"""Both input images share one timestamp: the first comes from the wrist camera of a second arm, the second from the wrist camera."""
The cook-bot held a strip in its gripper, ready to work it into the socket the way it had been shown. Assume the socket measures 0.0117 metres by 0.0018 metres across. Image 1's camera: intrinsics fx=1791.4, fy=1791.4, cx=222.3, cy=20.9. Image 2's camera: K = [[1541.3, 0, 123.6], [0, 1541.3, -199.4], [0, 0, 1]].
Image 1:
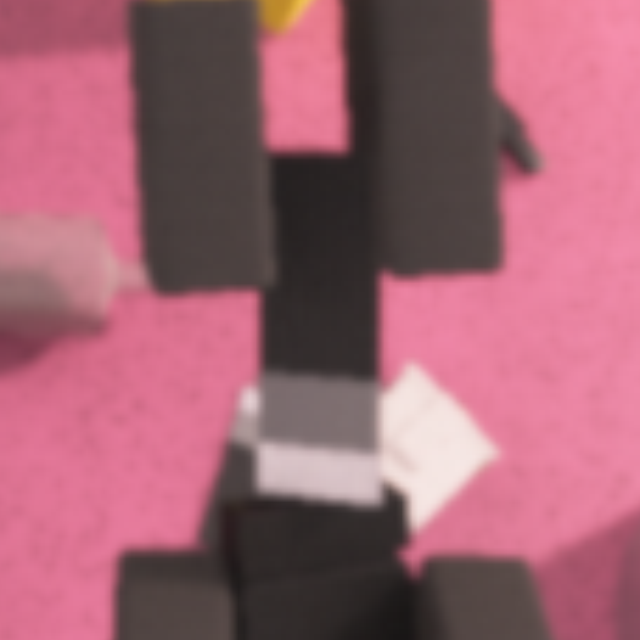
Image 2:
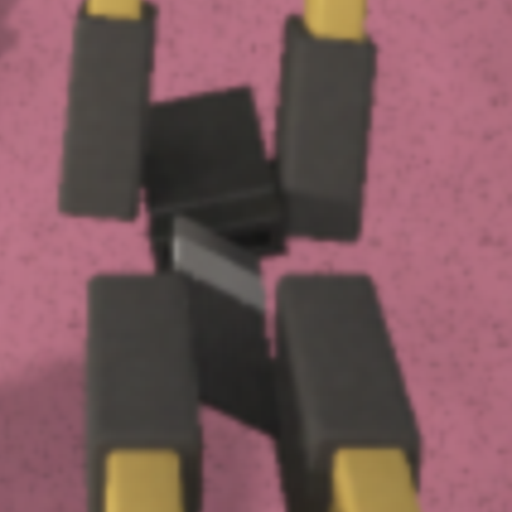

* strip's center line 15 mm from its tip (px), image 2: (223, 323)
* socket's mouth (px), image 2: (219, 248)
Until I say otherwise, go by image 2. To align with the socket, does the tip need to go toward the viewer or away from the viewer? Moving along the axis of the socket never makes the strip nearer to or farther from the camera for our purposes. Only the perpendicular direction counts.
away
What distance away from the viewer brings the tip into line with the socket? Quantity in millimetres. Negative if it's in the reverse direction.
2
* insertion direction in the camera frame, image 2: [-0.03, -0.29, 0.96]
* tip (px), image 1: (319, 495)
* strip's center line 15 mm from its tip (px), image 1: (318, 316)
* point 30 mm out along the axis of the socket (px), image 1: (295, 140)
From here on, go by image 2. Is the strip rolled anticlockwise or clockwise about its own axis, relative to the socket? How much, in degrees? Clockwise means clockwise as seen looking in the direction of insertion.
42° clockwise
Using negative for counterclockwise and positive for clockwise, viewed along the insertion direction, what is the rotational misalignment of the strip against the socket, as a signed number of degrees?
+42°
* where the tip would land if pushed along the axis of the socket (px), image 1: (319, 500)
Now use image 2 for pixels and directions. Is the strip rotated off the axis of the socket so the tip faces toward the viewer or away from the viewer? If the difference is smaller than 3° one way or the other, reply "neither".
neither
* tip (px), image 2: (217, 239)
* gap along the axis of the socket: 0 mm
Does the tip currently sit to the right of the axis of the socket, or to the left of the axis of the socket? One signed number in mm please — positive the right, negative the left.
0
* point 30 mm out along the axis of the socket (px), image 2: (248, 432)
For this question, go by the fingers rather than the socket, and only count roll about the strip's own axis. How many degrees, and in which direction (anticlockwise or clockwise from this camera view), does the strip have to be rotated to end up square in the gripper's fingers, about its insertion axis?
29°, anticlockwise
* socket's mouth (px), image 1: (313, 495)
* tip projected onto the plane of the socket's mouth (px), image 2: (217, 237)
